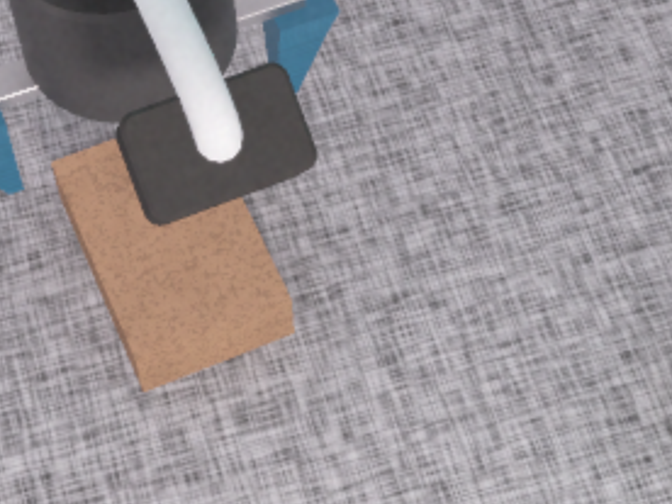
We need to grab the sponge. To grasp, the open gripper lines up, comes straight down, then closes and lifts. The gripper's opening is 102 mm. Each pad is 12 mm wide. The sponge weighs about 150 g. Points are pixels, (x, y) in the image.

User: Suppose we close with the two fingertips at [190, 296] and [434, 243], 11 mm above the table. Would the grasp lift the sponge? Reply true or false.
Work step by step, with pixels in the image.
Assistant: Way in: a finger hits the sponge at [188, 285].
Answer: false
